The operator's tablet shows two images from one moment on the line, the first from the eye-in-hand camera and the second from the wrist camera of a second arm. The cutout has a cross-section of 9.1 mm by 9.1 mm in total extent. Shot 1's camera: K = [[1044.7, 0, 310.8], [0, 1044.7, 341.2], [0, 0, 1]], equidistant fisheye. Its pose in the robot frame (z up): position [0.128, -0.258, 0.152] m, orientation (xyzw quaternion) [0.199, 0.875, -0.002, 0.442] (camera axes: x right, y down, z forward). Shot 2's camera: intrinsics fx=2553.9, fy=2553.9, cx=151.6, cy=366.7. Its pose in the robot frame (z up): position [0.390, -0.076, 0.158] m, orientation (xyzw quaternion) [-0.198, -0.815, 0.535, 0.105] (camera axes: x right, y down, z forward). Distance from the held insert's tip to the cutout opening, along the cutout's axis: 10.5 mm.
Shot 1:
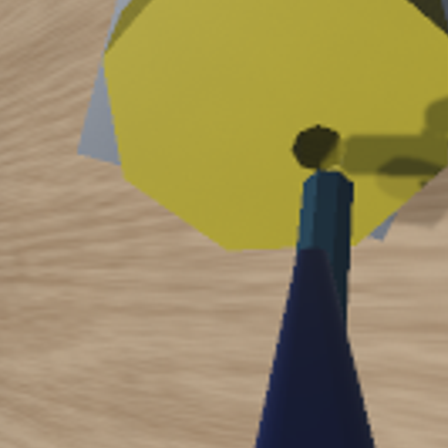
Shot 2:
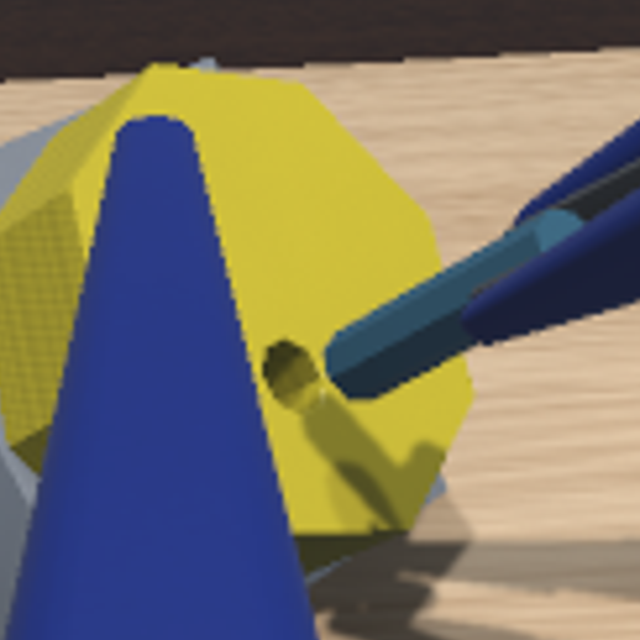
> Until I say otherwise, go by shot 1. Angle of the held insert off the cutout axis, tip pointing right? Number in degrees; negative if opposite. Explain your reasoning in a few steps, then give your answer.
Tip at x=328, y=190
10 mm back along its center line: x=325, y=227
If it were straight, that would be at x=328, y=223
The difference has a component of 3.4 px left
At about 6.09 px/mm, that's 3.4 / 6.09 = 0.6 mm
Its back end leans asin(0.6 / 10) = 3° that way, so its tip points right
Answer: 3
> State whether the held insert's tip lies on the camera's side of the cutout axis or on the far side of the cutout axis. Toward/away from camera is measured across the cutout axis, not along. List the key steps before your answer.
Shot 1: tip at x=328, y=190, cutout at x=319, y=149
Shot 2: tip at x=353, y=366, cutout at x=293, y=376
Let g be the gap along the axis, d the offset away from shot 1's camera, and s the offset to the right in shot 1
s ≈ 1.6 mm
In shot 1 it looks 7.1 mm out along the axis: 0.51 g + 0.86 d - 0.01 s = 7.1
In shot 2 it looks 6.8 mm out along the axis: 0.73 g - 0.63 d + 0.25 s = 6.8
Solving: g = 10.5 mm, d = 2.0 mm
Answer: Far side
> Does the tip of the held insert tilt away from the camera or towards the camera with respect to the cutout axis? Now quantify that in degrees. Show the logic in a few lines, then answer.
If it were straight, the held insert would be seen about 33° from end-on
It's seen about 37° from end-on
Its back end leans 37 - 33 = 4° away from the camera, so its tip points towards the camera
Answer: 4° towards
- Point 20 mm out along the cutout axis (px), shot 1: x=319, y=211
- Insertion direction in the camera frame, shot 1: [0.01, -0.66, 0.75]
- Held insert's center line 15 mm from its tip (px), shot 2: x=433, y=322
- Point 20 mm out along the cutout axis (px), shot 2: x=406, y=317
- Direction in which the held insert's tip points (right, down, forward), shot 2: [-0.54, 0.33, 0.78]
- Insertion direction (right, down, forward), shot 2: [-0.61, 0.34, 0.71]
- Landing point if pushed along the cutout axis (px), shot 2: x=295, y=396
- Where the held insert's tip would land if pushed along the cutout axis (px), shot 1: x=328, y=158
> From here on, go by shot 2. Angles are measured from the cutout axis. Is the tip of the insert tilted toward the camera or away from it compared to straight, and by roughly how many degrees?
Away from the camera, 5°
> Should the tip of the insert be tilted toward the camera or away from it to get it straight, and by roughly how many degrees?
Toward the camera, 5°
